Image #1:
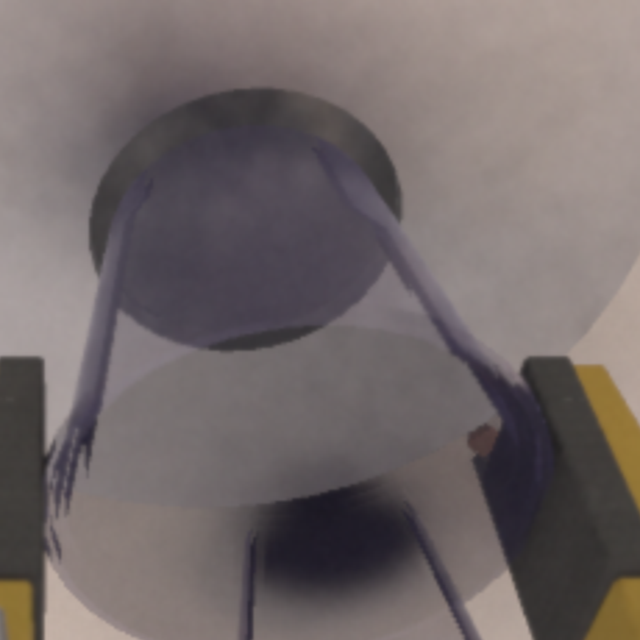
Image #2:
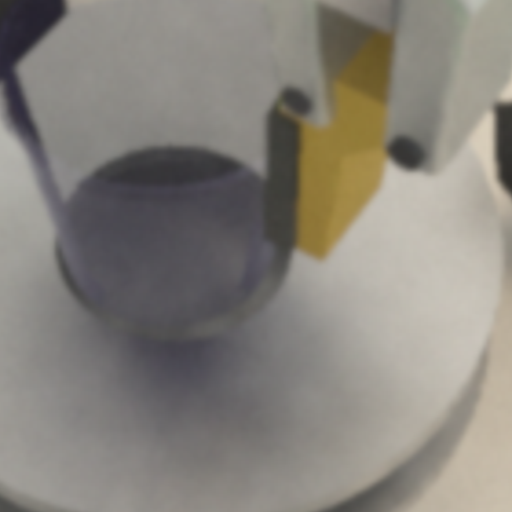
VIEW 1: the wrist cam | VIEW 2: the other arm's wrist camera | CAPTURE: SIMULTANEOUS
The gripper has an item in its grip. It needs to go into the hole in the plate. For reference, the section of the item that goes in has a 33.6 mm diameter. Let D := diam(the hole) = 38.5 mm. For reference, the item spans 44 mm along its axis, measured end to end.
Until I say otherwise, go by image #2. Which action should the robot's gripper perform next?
It's lined up and straight, so push it straight in.

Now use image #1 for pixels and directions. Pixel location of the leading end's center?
(244, 247)

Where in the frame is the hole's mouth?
(244, 231)

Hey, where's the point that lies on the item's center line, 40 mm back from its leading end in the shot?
(287, 484)

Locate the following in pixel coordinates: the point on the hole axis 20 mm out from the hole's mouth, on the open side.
(262, 334)

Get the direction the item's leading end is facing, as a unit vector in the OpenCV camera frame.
[-0.02, -0.70, 0.71]

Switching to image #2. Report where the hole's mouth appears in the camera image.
(173, 238)

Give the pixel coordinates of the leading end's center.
(168, 237)

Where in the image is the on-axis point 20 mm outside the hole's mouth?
(170, 160)

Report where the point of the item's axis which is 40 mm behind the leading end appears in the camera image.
(161, 73)

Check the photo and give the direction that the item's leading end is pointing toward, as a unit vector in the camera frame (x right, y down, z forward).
[0.07, 0.70, 0.71]

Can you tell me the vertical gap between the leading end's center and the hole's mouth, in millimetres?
2 mm

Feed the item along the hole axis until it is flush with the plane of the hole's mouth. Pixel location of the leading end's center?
(168, 243)

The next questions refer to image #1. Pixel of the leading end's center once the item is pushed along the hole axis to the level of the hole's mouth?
(243, 240)
